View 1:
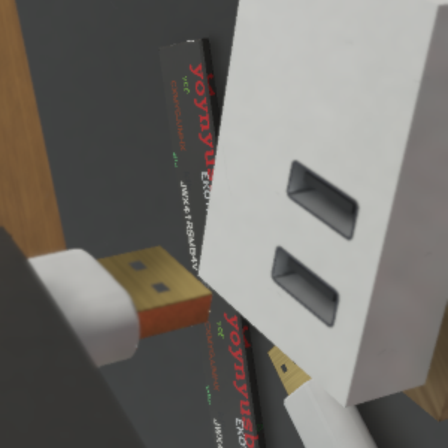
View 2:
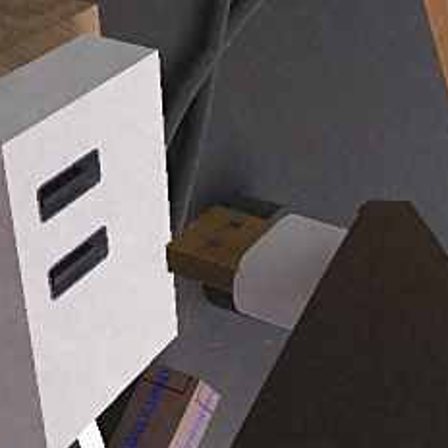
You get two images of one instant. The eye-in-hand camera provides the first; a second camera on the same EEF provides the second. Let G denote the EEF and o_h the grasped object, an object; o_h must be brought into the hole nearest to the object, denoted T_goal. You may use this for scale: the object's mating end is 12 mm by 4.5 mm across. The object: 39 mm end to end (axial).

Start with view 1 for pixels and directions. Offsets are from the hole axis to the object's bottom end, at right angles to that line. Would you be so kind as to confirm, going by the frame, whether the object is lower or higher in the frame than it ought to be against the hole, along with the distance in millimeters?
Higher, 3.9 mm
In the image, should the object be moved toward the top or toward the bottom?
Bottom
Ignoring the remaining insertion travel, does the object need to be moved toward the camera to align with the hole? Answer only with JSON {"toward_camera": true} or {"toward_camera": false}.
{"toward_camera": false}
